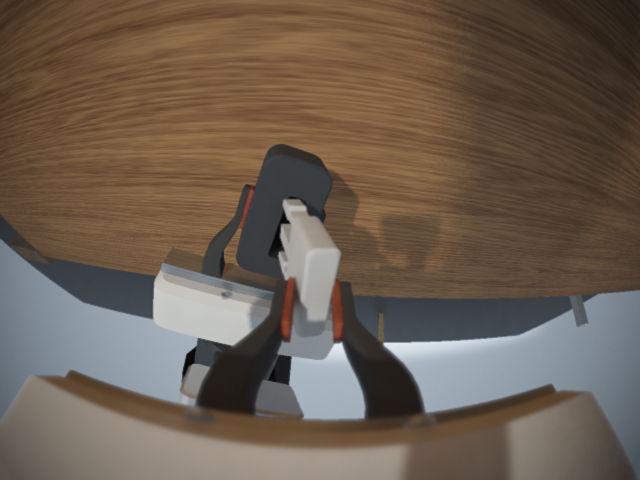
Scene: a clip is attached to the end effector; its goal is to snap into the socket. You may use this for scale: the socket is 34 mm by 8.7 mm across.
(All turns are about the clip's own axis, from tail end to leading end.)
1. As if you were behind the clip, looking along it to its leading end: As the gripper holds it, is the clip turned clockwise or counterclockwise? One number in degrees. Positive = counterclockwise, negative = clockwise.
-6
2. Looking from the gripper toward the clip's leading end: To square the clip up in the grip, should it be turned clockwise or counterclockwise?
counterclockwise
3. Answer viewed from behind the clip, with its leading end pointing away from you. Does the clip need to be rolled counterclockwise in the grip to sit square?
yes
